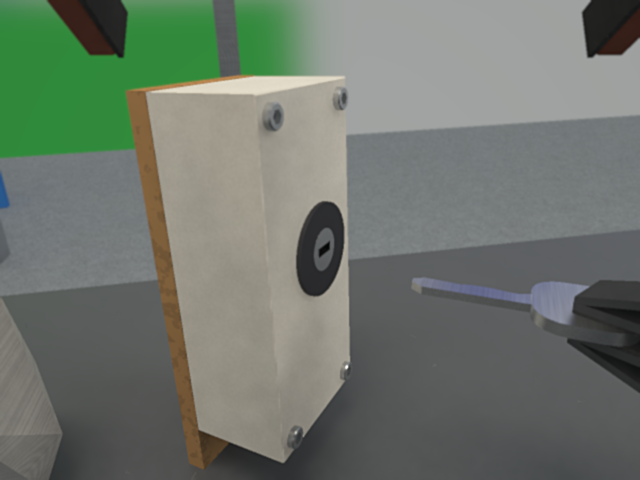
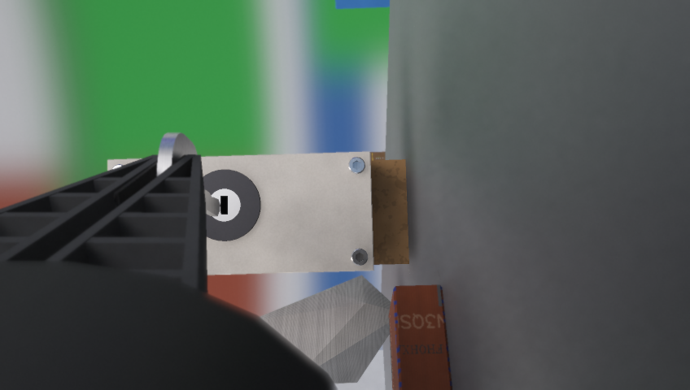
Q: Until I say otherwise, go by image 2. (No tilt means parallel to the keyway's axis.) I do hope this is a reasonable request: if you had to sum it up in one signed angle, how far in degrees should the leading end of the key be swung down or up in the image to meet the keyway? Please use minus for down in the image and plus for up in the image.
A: +7°
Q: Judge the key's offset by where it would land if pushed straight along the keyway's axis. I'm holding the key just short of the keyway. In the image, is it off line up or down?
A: down
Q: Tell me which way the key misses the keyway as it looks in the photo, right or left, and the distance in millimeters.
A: Right, 4.7 millimeters
